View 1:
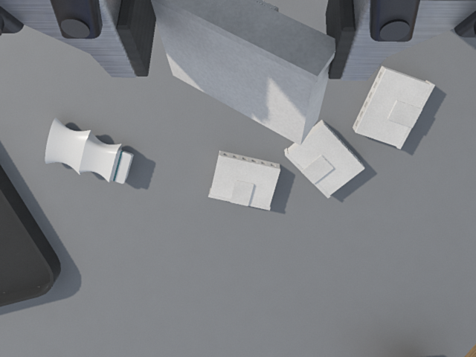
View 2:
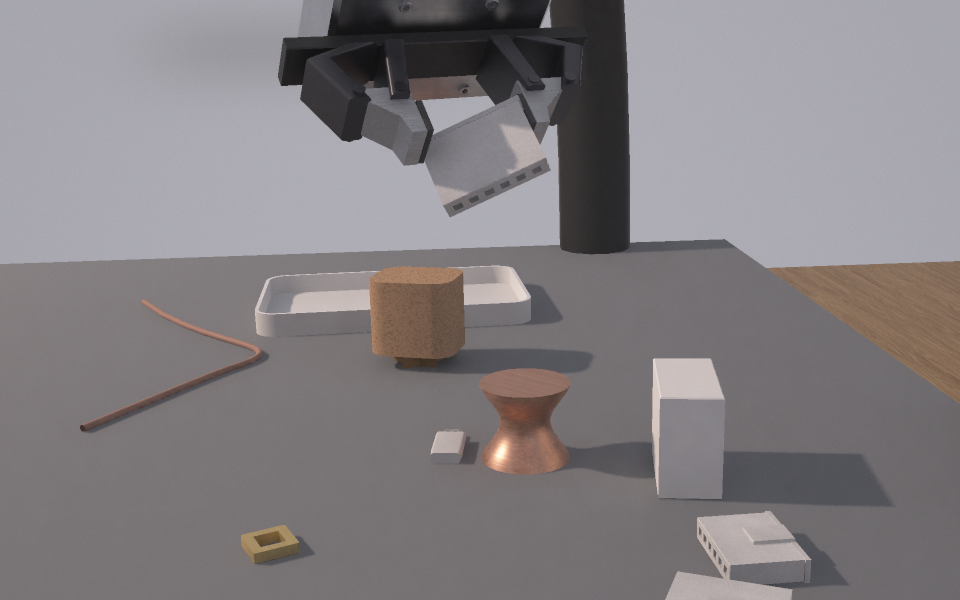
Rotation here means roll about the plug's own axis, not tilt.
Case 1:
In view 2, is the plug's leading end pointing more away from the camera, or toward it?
Toward

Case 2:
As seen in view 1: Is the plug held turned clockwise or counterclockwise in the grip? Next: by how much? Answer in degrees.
Clockwise, 31.2 deg

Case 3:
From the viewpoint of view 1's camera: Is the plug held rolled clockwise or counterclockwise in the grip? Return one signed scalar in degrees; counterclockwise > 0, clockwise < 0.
-31.2

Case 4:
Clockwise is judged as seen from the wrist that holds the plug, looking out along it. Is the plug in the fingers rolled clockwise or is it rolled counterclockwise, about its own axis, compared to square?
Clockwise

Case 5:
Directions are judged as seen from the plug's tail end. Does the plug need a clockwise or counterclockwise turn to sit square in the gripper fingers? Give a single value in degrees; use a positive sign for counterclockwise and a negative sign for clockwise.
31.2
